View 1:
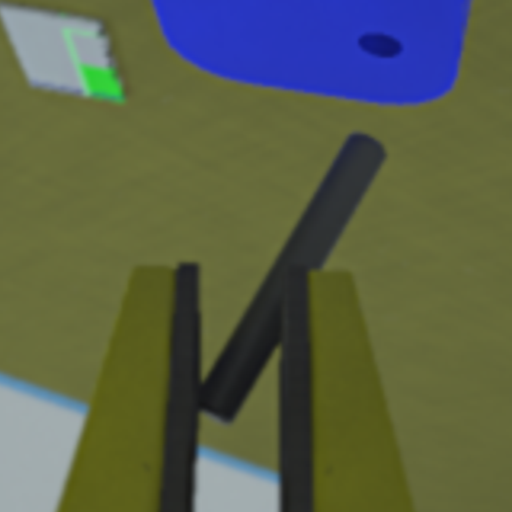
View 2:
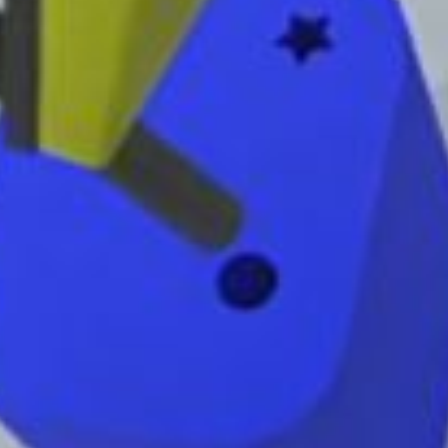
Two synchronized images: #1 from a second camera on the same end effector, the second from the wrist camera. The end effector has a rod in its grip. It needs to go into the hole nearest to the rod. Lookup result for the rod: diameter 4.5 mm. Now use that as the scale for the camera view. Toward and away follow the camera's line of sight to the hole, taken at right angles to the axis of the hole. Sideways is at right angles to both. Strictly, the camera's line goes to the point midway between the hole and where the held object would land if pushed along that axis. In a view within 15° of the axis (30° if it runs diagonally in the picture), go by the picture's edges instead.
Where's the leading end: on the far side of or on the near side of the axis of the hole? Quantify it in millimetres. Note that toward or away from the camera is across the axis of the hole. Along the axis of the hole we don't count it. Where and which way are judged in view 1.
Far side, 0.4 mm
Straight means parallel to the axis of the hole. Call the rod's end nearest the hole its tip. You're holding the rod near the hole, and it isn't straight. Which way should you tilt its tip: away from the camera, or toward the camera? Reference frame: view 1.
away
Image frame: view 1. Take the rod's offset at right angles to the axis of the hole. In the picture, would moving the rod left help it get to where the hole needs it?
Yes
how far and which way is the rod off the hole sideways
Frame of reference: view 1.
1.0 mm right
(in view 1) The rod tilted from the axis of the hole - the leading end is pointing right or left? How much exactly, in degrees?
Right, 16.9°
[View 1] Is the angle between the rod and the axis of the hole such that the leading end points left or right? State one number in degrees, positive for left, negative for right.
-16.9
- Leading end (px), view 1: (369, 143)
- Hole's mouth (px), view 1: (380, 45)
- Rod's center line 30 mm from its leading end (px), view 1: (219, 399)
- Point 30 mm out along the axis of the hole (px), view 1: (321, 314)
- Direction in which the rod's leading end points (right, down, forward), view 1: [0.50, -0.83, 0.26]
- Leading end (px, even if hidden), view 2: (219, 225)
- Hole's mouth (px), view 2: (246, 280)
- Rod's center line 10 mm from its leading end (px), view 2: (137, 162)
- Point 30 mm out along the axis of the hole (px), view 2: (125, 81)
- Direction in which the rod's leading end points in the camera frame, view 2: [0.61, 0.45, 0.65]
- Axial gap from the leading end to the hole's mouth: 11.0 mm
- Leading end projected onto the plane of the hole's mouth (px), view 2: (258, 289)
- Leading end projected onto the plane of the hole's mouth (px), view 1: (389, 49)
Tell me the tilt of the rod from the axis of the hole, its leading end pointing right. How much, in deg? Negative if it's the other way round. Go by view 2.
14.2
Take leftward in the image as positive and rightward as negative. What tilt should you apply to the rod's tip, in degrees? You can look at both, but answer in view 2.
14.2°
